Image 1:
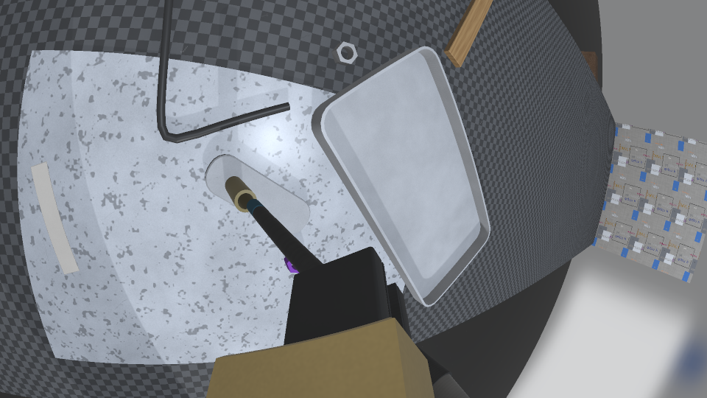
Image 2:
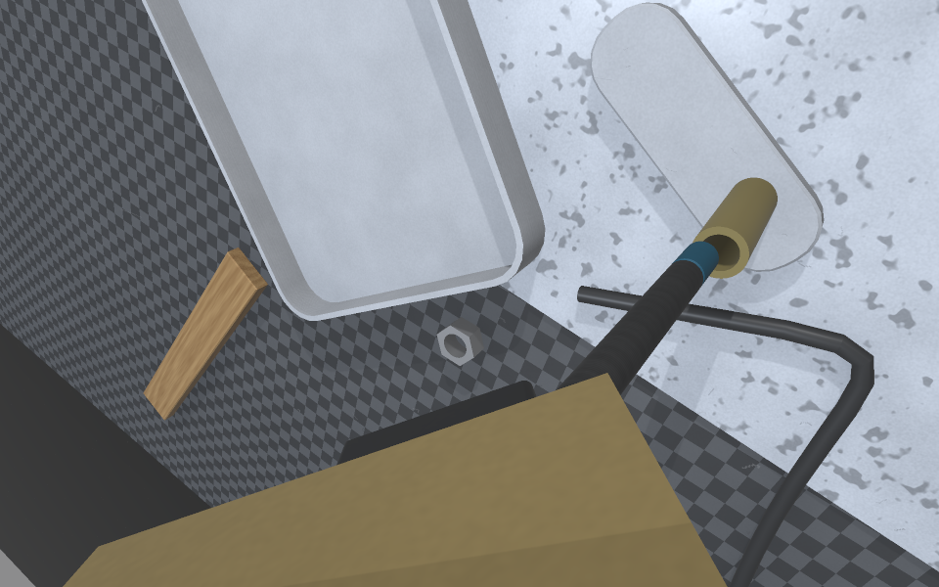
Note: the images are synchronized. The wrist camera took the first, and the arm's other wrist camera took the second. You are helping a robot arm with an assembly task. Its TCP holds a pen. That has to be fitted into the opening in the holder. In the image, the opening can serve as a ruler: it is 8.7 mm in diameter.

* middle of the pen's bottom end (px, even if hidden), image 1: (253, 205)
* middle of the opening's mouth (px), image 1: (245, 201)
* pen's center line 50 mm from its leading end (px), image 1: (287, 244)
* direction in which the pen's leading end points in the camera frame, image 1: [-0.55, -0.27, 0.79]
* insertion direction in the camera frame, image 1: [-0.53, -0.25, 0.81]
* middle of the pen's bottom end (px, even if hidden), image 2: (702, 255)
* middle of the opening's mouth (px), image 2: (719, 253)
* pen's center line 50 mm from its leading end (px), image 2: (617, 358)
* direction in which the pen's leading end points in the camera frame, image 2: [0.55, -0.36, 0.76]
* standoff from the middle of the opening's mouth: 6.4 mm
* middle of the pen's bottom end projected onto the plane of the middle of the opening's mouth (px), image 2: (709, 246)
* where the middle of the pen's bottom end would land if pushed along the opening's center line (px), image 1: (250, 202)

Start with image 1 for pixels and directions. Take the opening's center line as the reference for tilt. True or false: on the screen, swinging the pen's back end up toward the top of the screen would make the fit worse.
False

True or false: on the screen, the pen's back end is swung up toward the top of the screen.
False

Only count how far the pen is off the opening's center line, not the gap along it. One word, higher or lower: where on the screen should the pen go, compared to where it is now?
higher

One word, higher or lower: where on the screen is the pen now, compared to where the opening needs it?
lower

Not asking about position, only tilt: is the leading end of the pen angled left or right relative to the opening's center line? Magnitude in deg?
left, 2 degrees

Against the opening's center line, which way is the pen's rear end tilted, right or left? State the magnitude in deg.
right, 2 degrees

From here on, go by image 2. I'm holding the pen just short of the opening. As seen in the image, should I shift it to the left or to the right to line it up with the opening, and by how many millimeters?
To the right, 2.4 mm

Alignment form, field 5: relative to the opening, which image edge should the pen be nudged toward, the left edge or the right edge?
Right edge
